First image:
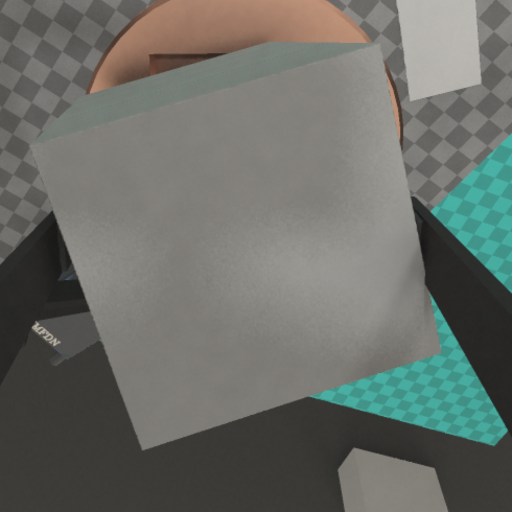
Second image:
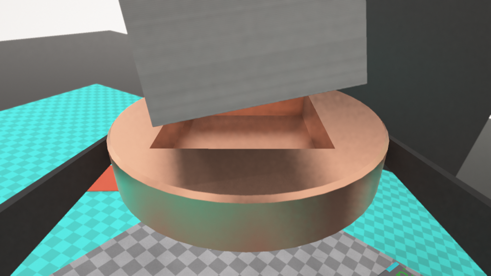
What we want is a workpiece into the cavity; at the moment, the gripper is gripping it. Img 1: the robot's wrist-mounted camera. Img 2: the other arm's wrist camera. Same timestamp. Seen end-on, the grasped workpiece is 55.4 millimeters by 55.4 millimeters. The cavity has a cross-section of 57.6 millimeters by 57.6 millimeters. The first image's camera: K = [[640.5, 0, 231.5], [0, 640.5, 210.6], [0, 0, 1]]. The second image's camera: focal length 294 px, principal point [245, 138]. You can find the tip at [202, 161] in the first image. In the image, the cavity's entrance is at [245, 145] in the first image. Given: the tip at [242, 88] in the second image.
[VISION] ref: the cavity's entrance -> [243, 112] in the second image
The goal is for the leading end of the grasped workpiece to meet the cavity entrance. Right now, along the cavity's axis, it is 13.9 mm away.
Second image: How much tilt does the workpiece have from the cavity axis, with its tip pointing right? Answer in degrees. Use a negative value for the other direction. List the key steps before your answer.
Tip at [242, 88]
20 mm back along its center line: [232, 25]
If it were straight, that would be at [242, 25]
The difference has a component of 9.3 px left
At about 3.26 px/mm, that's 9.3 / 3.26 = 2.9 mm
Its tail end leans asin(2.9 / 20) = 8° that way, so its tip points right
Answer: 8
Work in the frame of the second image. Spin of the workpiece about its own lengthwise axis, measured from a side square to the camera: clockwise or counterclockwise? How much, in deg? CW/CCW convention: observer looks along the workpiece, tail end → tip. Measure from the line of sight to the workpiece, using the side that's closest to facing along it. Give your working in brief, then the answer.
Across its tip, its midline runs from [159, 104] to [319, 74]
Square to the camera, that would run from [161, 101] to [324, 75]
So it's rolled about 11° counterclockwise
Answer: counterclockwise, 11°
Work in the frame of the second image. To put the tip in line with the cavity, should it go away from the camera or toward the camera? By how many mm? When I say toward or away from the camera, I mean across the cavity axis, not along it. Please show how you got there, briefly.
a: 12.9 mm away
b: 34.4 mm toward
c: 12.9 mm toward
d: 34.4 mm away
The second image: tip at [242, 88], cavity at [243, 112]
The first image: tip at [202, 161], cavity at [245, 145]
Let g be the gap along the axis, d the offset away from the second image's camera, and s the offset to the right in the second image
s ≈ -0.2 mm
In the second image it looks 7.8 mm out along the axis: 0.92 g + 0.39 d = 7.8
In the first image it looks -12.9 mm across the axis (right is positive): 1.0 d - 0.02 s = -12.9
Solving: g = 13.9 mm, d = -12.9 mm
Answer: a
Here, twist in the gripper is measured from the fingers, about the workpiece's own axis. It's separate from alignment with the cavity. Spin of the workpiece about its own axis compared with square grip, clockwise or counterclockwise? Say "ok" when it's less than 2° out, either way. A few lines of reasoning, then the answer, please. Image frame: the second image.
Across its tip, its midline runs from [159, 104] to [319, 74]
Square in the fingers, that would run from [162, 100] to [326, 76]
So it's rolled about 15° counterclockwise
Answer: counterclockwise
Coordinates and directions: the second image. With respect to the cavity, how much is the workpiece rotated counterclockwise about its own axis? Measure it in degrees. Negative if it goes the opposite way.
14
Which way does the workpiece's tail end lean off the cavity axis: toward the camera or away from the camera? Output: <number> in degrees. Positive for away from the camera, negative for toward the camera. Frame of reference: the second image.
9
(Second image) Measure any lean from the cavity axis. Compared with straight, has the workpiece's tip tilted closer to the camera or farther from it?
Closer to the camera.
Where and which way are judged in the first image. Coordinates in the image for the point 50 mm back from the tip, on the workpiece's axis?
[224, 201]
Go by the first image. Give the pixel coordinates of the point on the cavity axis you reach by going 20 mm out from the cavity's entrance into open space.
[246, 167]
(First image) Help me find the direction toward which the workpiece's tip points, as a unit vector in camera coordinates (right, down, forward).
[-0.14, -0.26, 0.96]
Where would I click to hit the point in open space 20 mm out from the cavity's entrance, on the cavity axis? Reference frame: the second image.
[243, 61]
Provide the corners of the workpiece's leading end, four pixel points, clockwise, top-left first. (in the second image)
[162, 91], [290, 68], [367, 83], [152, 127]
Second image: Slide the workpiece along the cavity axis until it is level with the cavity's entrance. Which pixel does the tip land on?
[243, 126]
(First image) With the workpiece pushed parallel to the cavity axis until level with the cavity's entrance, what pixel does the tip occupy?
[204, 146]
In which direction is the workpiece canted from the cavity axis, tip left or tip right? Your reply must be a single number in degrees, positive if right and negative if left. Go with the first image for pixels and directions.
-8
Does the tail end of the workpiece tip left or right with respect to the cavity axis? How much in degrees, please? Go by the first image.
right, 8°
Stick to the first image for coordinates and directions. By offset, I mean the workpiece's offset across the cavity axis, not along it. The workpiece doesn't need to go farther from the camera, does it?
No, it doesn't.
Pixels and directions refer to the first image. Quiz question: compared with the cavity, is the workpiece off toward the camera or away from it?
Away from it
